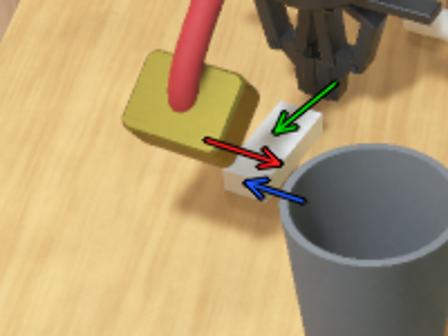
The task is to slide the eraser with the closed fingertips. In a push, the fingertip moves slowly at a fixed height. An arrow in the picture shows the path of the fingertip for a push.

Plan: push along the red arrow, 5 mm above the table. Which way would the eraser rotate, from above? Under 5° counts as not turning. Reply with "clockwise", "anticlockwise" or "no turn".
anticlockwise
